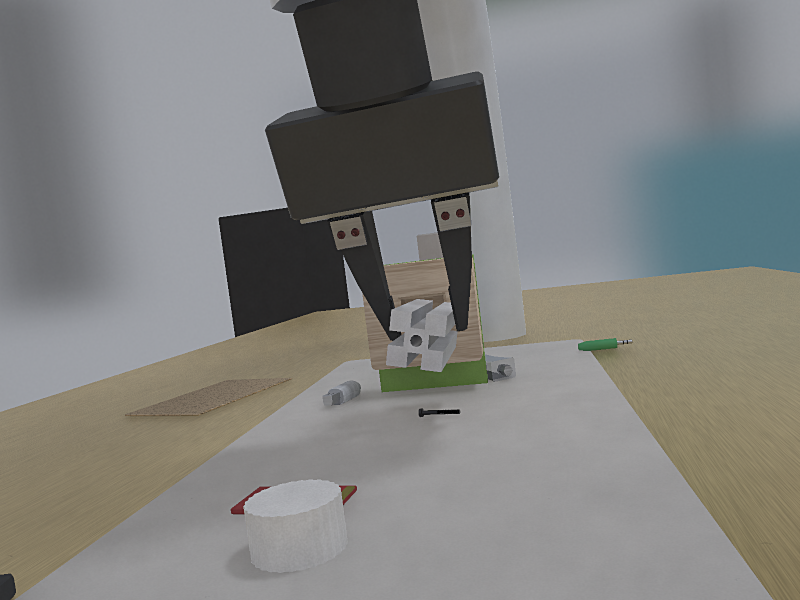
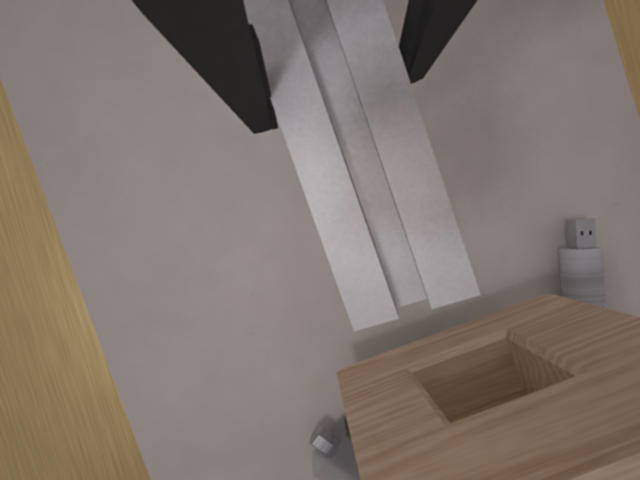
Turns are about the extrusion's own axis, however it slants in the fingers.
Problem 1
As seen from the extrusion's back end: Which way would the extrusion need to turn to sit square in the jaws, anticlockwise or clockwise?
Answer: Anticlockwise
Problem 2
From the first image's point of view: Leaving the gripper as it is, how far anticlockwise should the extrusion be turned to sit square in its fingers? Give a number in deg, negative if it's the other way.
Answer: +16
